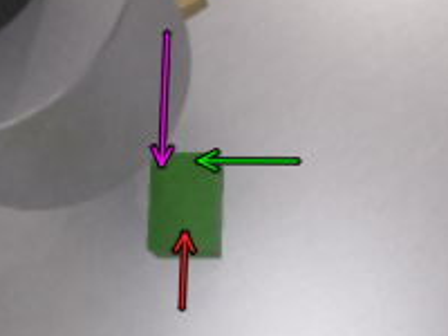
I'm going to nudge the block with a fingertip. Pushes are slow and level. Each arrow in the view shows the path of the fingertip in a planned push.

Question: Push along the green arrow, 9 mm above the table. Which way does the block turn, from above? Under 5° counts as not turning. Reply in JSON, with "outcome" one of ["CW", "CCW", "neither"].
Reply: {"outcome": "CCW"}
